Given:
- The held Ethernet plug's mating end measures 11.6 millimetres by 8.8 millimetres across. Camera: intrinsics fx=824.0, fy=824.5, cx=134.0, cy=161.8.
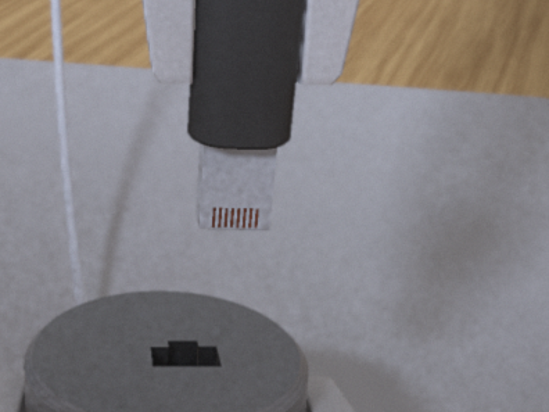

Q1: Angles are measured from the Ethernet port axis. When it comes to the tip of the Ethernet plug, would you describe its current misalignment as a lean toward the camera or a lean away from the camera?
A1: Away
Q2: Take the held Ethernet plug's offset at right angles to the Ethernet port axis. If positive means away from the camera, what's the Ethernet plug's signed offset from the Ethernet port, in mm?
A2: -2 mm
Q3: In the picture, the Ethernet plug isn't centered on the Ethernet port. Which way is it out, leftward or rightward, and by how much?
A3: Rightward, 7 mm
